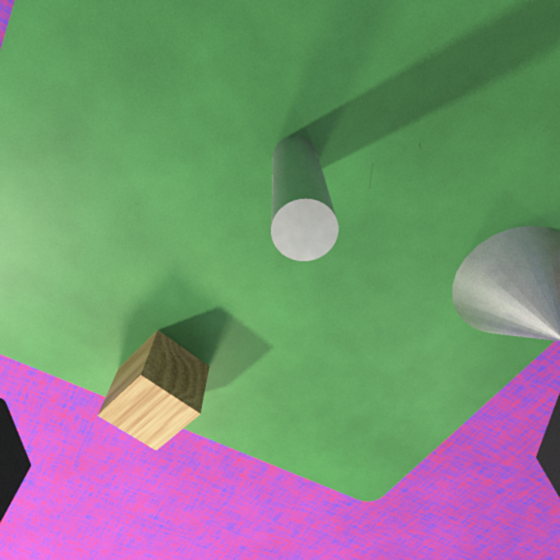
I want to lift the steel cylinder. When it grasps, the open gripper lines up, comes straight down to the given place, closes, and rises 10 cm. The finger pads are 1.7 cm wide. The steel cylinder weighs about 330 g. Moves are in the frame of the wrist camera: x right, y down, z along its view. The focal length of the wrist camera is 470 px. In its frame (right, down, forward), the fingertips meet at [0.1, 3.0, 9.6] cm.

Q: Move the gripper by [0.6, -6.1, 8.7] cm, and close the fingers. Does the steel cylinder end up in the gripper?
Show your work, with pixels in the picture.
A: Open fingertips: [160, 203] and [435, 199]
Their height above the table: 7.3 cm
Way in: clear.
The fingers overlap it by 2.3 cm from their tips.
Width at the pads: 2.3 cm
Once gripped, the pads press on it head-on.
Weight: about 330 g
Center of mass: [298, 187], 0.3 cm horizontally from the middle of where it's gripped
The pads can hold that.
Answer: Yes

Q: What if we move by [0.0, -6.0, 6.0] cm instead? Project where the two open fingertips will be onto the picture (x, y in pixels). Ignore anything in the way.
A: [120, 194] and [443, 189]

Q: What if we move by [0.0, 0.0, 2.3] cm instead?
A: [71, 403] and [494, 396]
